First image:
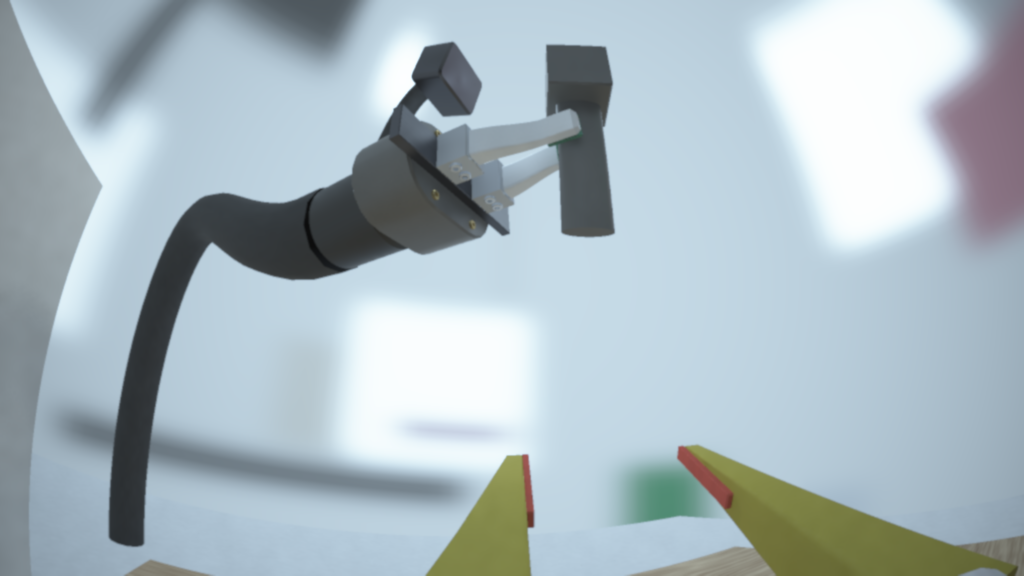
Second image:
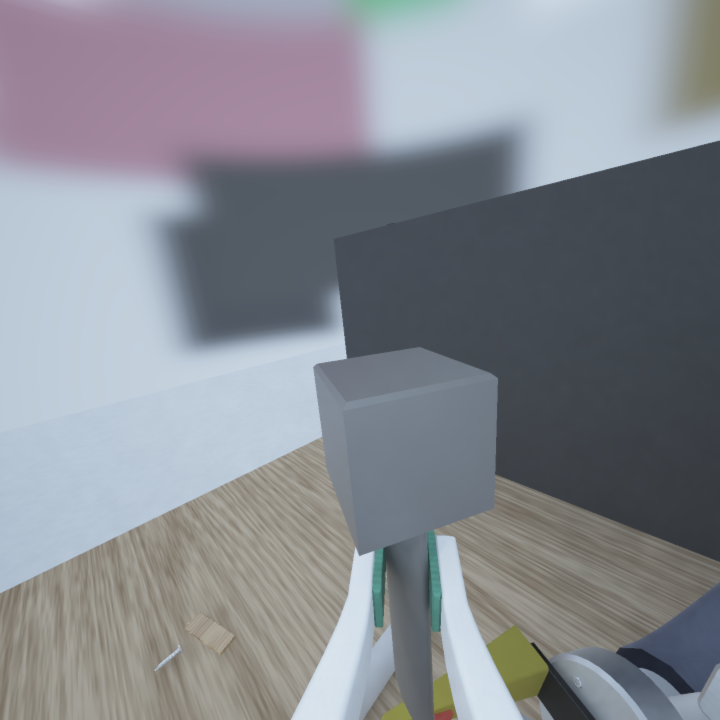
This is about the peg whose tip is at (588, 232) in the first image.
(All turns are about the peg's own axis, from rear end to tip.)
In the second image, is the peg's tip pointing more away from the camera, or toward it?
Away
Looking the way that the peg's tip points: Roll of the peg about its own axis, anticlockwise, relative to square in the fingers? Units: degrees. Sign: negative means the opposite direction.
25
